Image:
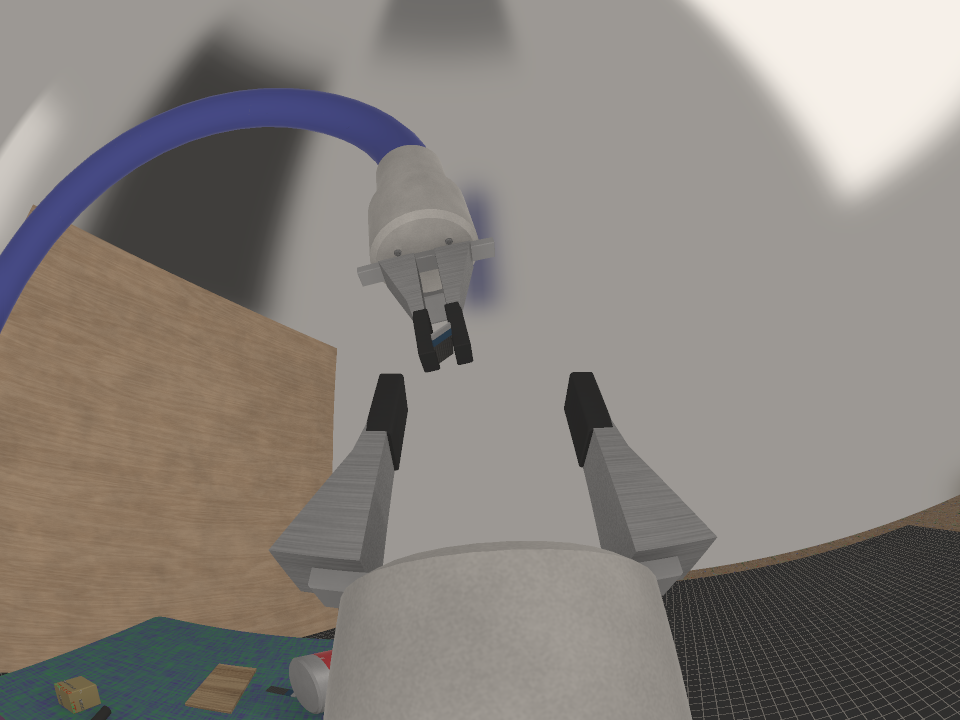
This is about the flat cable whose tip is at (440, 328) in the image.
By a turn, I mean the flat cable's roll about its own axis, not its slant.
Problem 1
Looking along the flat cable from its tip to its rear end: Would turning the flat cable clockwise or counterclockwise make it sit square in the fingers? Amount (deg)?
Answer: clockwise, 28°

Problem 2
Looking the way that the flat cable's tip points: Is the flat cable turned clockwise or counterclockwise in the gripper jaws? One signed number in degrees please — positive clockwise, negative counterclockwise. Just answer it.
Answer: 28

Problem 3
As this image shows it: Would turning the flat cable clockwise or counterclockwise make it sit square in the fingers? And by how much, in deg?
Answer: clockwise, 28°
